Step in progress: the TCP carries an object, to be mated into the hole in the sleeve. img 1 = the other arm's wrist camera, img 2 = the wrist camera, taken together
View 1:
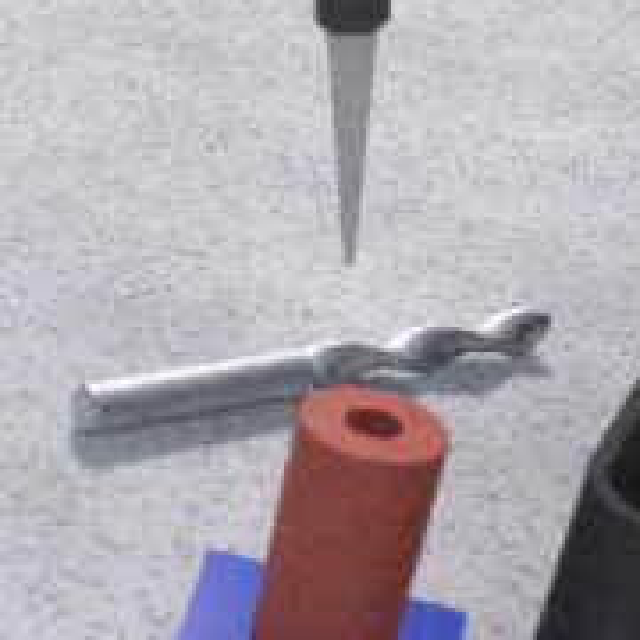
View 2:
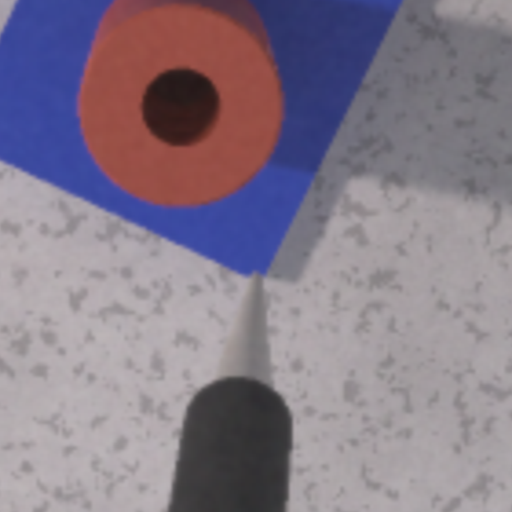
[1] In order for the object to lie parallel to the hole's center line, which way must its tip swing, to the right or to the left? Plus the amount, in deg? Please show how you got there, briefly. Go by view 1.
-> Tip at [348, 264]
30 mm back along its center line: [352, 20]
If it were straight, that would be at [402, 24]
The difference has a component of 49.9 px to the left
At about 8.97 px/mm, that's 49.9 / 8.97 = 5.6 mm
Its rear end leans asin(5.6 / 30) = 11° that way, so its tip points to the right
Final answer: left, 11°
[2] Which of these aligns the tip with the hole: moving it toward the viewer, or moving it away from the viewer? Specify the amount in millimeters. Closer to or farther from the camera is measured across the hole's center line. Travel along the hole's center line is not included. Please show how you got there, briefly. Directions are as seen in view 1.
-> Tip at [348, 264], hole at [374, 423]
Gap along the axis ≈ 26.4 mm
Pushed straight in, it lands at [307, 449]
Its miss has a component of 40.6 px toward the viewer
Scale that way ≈ 3.73 px/mm
Offset = 40.6 / 3.73 = 10.9 mm
Final answer: away, 10.9 mm
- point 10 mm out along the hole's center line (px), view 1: [390, 357]
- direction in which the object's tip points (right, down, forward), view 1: [0.08, 0.88, 0.46]
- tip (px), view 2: [256, 278]
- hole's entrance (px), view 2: [181, 107]
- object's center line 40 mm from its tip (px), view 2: [230, 485]
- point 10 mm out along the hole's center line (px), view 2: [181, 122]
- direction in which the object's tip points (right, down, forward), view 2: [0.08, -0.36, 0.93]
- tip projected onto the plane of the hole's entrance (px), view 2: [248, 220]
